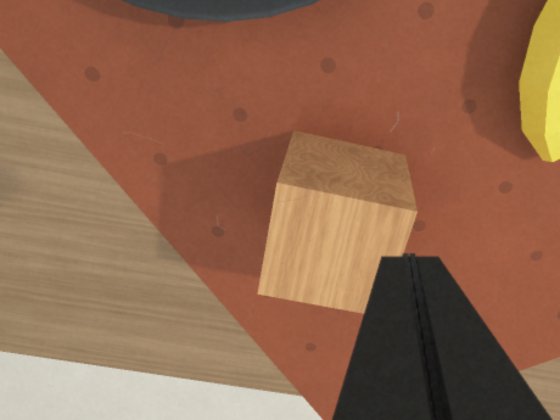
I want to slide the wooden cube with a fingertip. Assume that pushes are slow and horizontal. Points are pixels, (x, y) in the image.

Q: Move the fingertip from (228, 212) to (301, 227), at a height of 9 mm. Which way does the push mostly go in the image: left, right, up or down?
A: right

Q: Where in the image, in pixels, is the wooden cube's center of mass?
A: (336, 220)

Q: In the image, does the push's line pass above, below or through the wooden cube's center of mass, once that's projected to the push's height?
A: Below it

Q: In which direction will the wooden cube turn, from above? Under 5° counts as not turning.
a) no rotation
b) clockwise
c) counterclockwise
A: c
